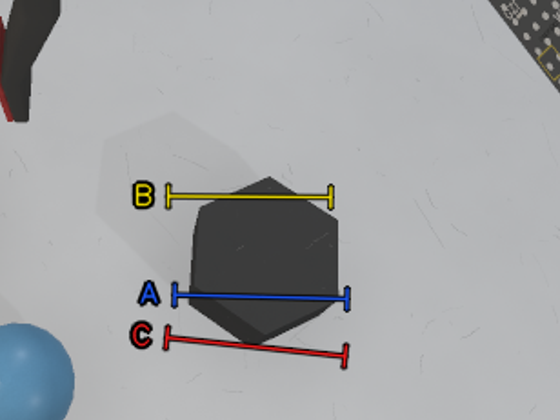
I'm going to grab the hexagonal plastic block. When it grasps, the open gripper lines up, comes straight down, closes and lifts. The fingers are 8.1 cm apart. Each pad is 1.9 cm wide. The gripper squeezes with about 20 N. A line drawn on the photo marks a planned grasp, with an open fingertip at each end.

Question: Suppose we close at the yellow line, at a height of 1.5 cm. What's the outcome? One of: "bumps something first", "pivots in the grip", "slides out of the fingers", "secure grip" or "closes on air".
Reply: slides out of the fingers
